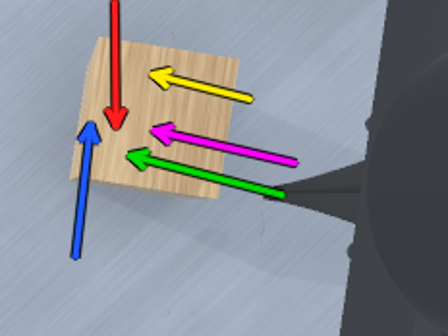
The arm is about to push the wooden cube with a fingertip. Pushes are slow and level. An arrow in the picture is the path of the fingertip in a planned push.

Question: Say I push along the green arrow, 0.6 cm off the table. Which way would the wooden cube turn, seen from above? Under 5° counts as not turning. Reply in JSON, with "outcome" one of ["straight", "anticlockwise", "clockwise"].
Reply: {"outcome": "clockwise"}
